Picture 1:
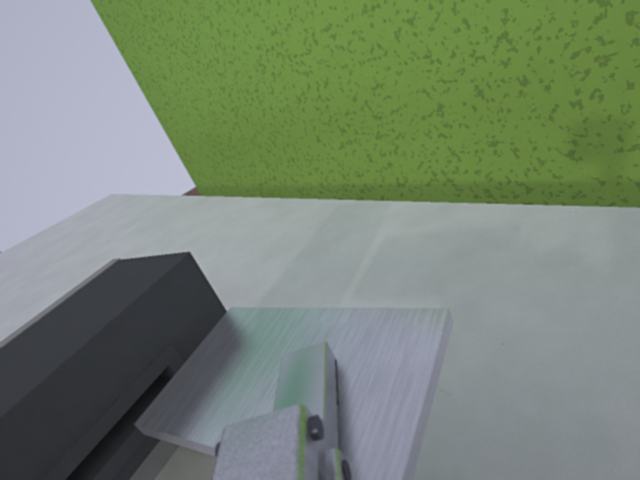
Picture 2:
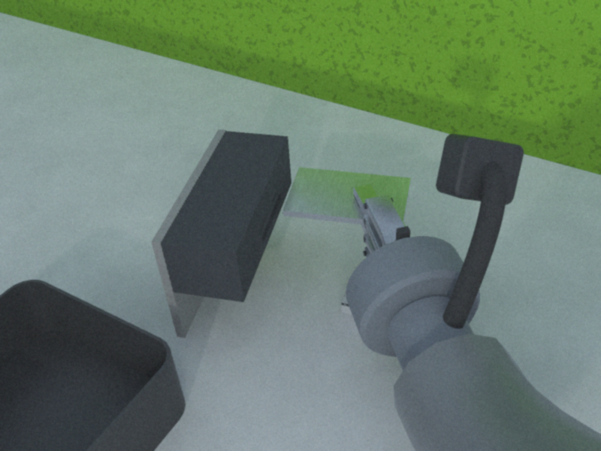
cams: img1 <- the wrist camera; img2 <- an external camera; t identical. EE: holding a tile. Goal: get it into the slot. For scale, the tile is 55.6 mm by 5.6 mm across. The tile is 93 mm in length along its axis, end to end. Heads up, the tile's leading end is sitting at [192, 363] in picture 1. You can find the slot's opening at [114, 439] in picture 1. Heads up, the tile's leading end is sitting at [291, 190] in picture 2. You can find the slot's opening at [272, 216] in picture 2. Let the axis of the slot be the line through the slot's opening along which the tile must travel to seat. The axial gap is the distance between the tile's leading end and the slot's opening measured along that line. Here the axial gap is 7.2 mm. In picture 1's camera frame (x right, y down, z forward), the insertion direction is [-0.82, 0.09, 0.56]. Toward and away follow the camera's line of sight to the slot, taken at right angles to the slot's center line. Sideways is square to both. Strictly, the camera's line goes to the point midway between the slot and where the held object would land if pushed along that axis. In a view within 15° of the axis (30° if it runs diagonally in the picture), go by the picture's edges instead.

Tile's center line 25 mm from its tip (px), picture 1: [238, 369]
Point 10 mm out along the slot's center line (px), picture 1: [131, 445]
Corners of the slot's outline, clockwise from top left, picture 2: [281, 189], [281, 197], [262, 244], [261, 237]
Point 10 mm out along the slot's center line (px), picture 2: [284, 217]
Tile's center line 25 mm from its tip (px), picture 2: [321, 193]
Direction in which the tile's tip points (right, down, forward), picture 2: [-0.97, -0.11, 0.21]
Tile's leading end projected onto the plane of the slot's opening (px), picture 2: [282, 189]
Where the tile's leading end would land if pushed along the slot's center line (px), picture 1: [180, 361]
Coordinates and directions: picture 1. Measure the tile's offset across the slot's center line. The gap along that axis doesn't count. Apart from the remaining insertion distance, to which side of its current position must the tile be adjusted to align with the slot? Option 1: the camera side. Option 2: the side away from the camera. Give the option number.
1
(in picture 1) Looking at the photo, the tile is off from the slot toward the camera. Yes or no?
No
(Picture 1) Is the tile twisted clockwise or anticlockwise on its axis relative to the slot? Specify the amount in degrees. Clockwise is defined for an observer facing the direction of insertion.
Anticlockwise, 1.8°
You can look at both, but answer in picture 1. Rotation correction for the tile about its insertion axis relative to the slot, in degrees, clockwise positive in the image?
+1.8
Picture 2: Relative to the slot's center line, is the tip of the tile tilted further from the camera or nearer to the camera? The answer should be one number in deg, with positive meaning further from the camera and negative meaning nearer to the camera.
0.0
